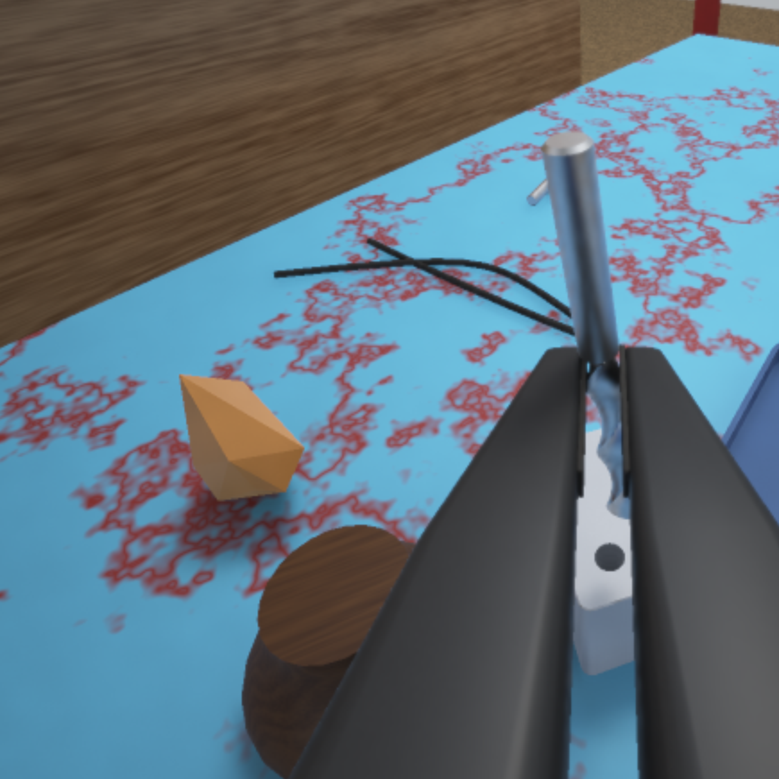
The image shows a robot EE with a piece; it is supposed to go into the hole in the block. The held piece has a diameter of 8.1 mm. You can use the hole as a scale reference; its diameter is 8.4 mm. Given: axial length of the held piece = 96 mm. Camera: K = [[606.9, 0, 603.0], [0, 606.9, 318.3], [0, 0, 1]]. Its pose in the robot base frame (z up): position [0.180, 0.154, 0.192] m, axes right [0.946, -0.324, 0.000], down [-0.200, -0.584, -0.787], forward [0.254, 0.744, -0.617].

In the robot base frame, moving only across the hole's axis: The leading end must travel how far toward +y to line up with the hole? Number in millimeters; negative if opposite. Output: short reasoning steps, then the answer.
Move to the right ≈ -3.4 mm, along [0.93, -0.36, 0.00]
Move away from the viewer ≈ 0.8 mm, along [0.36, 0.93, 0.00]
y: -3.4 × -0.36 + 0.8 × 0.93 = 2.0 mm
Answer: 2.0

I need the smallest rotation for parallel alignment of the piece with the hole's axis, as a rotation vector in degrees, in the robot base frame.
[2, 6, 0]

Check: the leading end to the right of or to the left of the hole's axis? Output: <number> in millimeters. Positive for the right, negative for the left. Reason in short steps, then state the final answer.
Leading end at (623, 512), hole at (609, 557)
Gap along the axis ≈ 22.1 mm
Pushed straight in, it lands at (622, 560)
Its miss has a component of 12.4 px to the right
Scale that way ≈ 3.68 px/mm
Offset = 12.4 / 3.68 = 3.4 mm
Answer: 3.4

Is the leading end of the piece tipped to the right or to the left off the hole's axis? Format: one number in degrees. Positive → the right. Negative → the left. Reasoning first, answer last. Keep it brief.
Leading end at (623, 512)
50 mm back along its center line: (601, 364)
If it were straight, that would be at (628, 363)
The difference has a component of 27.7 px to the left
At about 5.04 px/mm, that's 27.7 / 5.04 = 5.5 mm
Its tail end leans asin(5.5 / 50) = 6° that way, so its leading end points to the right
Answer: 6

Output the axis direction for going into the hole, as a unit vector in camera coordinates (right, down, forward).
[0.00, 0.79, 0.62]

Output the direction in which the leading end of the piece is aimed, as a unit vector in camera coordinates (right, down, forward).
[0.11, 0.78, 0.61]
